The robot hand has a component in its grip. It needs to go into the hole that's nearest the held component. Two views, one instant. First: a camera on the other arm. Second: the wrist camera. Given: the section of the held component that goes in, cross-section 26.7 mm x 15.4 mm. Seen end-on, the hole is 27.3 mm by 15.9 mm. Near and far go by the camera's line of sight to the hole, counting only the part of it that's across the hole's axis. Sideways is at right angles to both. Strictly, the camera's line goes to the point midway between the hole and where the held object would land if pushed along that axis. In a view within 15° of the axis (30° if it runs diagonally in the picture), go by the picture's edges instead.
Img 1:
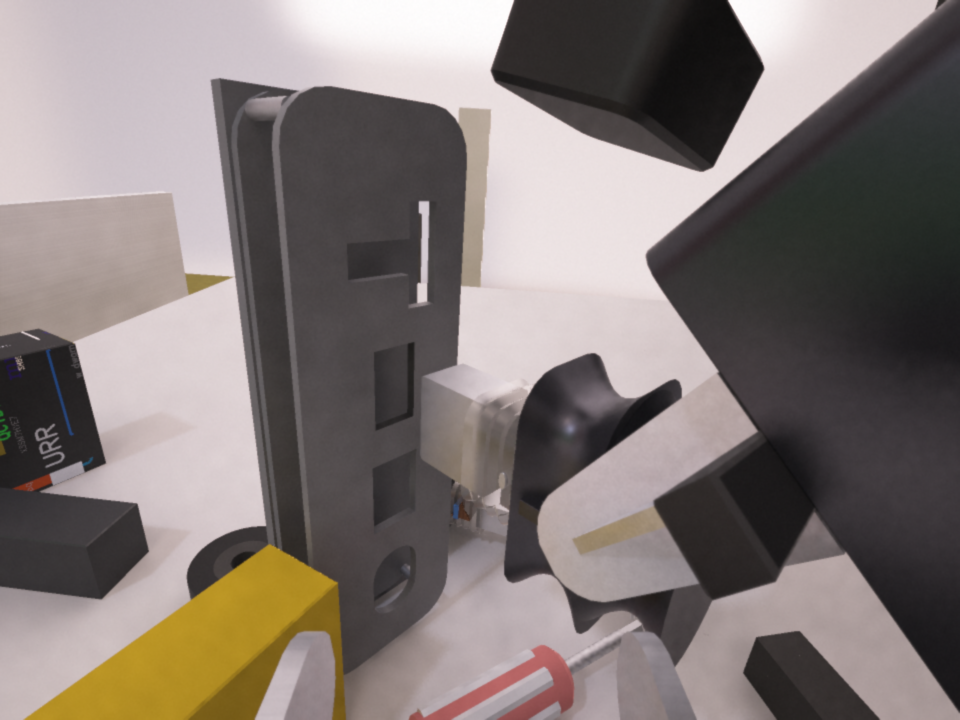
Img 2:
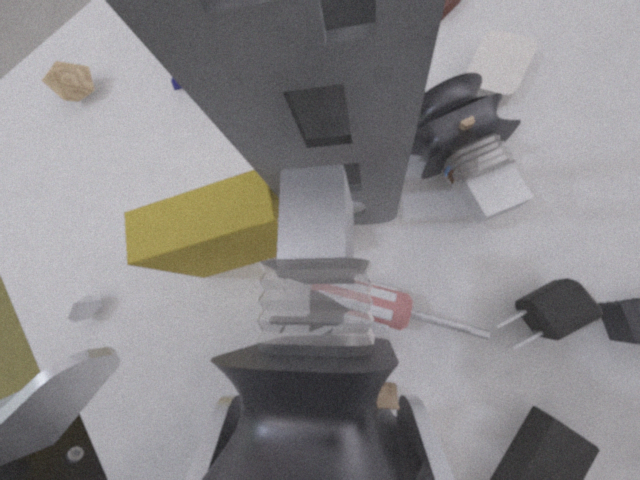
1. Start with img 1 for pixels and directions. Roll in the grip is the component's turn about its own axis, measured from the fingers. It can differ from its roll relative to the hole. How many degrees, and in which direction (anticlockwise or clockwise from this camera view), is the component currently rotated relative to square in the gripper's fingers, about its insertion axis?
11°, anticlockwise
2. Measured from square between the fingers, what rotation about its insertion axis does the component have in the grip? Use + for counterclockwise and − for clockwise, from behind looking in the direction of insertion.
11°
